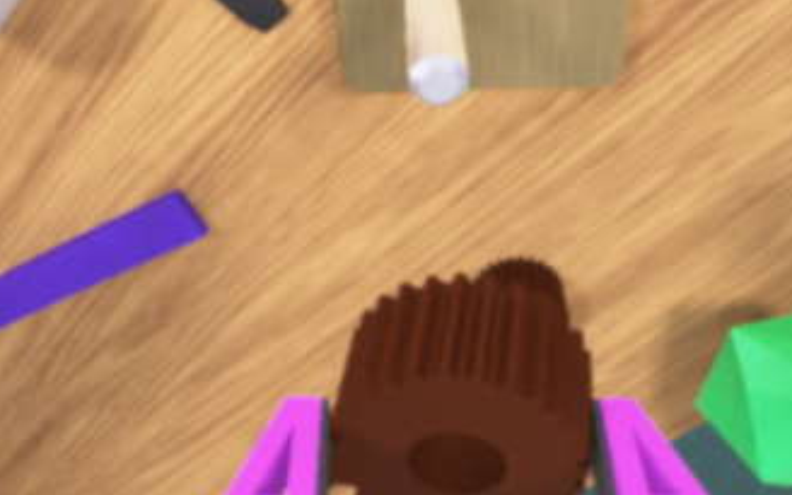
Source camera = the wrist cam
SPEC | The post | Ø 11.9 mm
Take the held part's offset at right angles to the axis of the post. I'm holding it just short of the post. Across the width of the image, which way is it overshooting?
To the right.
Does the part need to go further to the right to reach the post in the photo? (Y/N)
N
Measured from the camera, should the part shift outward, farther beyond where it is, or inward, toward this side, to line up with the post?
Outward
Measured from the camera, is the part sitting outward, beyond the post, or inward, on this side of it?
Inward
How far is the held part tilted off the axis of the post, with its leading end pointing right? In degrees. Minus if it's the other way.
9
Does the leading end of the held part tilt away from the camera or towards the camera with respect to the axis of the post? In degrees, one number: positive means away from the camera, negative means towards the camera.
1
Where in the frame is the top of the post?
(439, 85)
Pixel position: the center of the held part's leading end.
(470, 365)
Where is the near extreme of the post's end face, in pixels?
(437, 68)
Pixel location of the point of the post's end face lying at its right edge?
(459, 84)
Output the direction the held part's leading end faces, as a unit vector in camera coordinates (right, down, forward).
[0.16, -0.78, 0.61]
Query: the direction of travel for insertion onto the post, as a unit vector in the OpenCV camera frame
[0.00, -0.79, 0.61]
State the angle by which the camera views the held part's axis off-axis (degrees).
46°
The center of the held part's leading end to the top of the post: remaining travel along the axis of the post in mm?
81.0 mm
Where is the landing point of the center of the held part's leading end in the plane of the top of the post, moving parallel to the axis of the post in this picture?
(442, 69)
